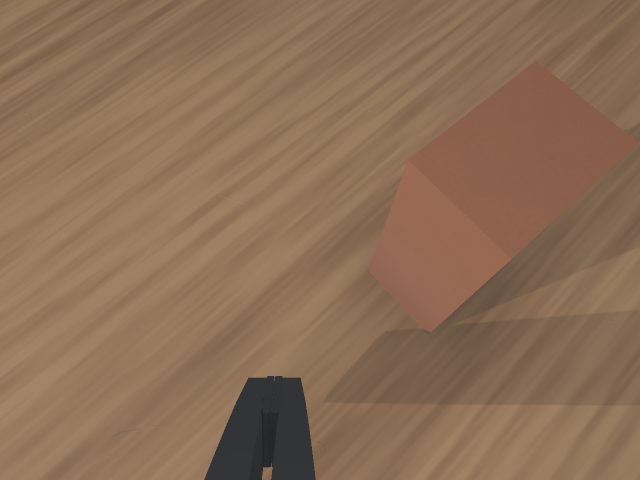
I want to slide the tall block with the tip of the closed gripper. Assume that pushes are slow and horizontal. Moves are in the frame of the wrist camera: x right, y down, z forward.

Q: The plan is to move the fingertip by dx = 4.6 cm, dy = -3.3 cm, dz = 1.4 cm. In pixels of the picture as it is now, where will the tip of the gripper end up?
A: (416, 289)

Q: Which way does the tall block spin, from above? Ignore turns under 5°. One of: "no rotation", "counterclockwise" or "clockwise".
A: no rotation
